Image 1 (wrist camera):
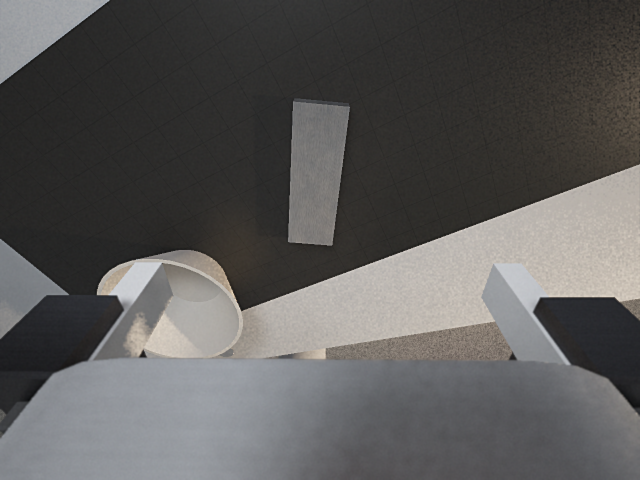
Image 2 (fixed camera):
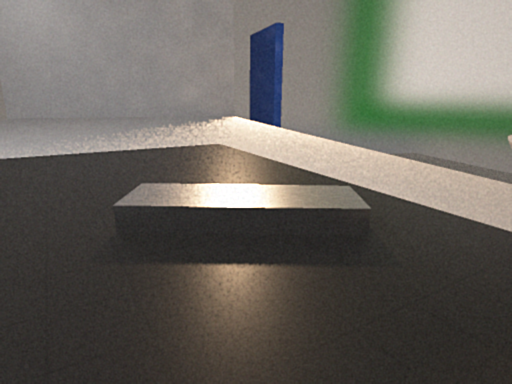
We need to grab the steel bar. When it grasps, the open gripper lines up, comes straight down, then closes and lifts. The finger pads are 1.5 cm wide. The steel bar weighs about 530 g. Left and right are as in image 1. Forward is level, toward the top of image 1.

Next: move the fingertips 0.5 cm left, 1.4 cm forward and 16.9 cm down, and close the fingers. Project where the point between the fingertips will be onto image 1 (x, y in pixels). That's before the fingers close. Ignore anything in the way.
(319, 119)

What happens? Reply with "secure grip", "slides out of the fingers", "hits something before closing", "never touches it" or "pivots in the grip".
pivots in the grip

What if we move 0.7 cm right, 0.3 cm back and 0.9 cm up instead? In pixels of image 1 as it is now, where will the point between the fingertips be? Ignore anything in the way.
(348, 303)

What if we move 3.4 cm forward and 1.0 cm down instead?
(327, 170)

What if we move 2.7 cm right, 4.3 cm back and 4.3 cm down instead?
(375, 287)

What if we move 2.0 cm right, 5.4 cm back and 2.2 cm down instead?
(366, 333)
